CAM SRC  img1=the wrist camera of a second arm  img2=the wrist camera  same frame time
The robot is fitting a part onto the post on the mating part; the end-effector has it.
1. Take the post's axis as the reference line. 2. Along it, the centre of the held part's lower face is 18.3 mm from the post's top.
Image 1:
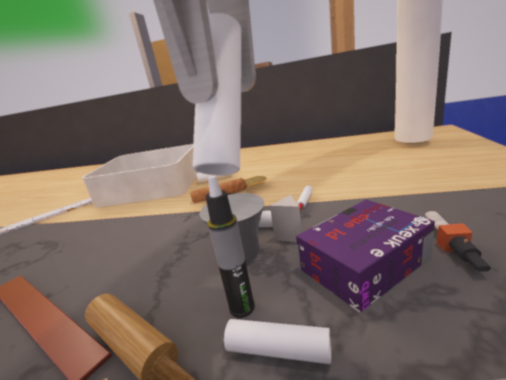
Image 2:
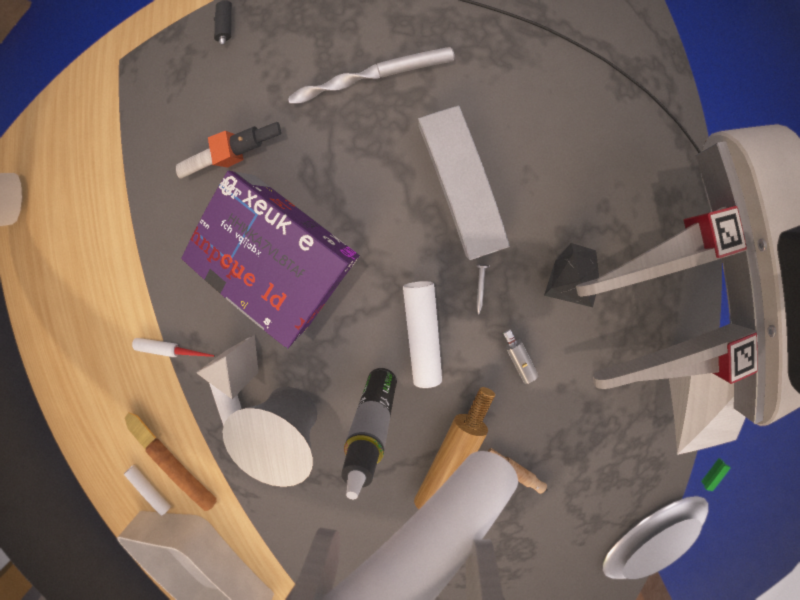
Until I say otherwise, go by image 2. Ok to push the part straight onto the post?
No. Tilt the part's rear end 34° to the right and 6° toward the viewer, pivoting on its leading end. Move the part 41.2 mm to the left and 30.5 mm away from the viewer. Then slide it straight on.
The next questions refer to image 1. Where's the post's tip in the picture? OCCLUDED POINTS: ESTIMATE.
(212, 176)
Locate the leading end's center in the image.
(216, 169)
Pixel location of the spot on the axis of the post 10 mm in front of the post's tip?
(207, 158)
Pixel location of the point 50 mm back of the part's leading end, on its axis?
(220, 39)
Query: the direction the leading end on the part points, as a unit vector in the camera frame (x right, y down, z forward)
[0.00, 0.98, -0.20]
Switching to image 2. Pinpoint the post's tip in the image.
(351, 495)
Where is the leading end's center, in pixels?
(491, 474)
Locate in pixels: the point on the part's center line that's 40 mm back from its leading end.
(394, 586)
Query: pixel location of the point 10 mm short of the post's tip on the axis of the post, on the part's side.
(346, 515)
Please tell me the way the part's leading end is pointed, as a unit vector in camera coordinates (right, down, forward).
[0.62, -0.25, 0.74]
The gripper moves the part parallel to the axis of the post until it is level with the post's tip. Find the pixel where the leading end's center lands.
(482, 434)
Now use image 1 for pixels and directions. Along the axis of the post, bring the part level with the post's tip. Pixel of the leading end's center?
(227, 217)
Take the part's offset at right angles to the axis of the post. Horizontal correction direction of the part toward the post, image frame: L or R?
L
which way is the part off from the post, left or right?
right
